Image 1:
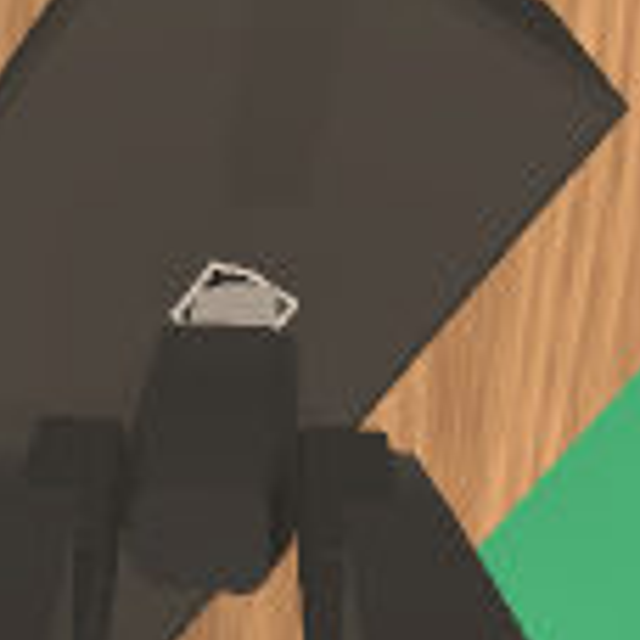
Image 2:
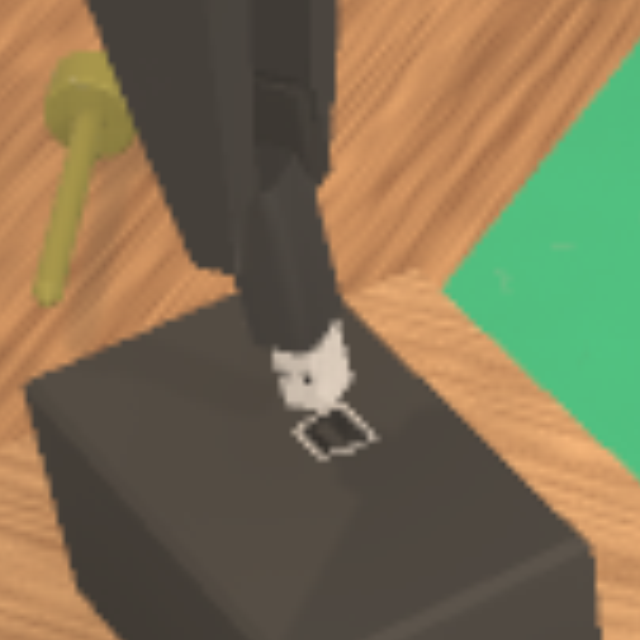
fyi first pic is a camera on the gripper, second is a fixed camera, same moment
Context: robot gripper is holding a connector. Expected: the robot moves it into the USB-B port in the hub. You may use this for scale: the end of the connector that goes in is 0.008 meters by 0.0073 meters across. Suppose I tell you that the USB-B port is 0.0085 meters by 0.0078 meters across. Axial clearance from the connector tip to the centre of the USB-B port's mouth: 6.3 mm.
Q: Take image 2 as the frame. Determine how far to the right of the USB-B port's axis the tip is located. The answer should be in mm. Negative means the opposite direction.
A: -1.5

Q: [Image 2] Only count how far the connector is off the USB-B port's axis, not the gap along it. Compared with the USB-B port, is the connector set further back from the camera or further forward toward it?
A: Further back

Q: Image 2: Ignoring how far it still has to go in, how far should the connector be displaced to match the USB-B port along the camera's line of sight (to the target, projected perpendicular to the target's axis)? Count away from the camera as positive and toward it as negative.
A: -1.5 mm

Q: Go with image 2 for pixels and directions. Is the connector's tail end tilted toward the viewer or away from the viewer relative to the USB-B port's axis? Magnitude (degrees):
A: 1° toward

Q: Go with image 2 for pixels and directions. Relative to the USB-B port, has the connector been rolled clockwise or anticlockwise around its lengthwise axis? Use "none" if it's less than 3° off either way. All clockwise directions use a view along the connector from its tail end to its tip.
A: anticlockwise

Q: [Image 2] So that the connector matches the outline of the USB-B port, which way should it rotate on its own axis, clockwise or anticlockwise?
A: clockwise

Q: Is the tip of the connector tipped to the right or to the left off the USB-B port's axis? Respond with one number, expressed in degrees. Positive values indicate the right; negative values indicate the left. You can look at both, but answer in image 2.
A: 4

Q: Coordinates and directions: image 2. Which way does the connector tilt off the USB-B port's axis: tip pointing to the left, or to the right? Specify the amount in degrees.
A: 4° right
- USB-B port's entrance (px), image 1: [230, 314]
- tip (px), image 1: [235, 323]
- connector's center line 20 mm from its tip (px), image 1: [219, 421]
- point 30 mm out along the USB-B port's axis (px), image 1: [225, 479]
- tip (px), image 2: [315, 392]
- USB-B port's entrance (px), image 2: [333, 432]
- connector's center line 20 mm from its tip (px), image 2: [285, 277]
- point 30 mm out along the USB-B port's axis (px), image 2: [302, 256]
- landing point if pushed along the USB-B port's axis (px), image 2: [321, 427]
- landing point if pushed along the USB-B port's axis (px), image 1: [236, 294]

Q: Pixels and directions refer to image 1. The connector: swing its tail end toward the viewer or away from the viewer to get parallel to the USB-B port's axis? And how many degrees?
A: 2° away

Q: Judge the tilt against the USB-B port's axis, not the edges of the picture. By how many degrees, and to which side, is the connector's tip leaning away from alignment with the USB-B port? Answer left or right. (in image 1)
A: 3 degrees, right

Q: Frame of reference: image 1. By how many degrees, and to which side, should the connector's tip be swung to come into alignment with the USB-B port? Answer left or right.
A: 3 degrees, left
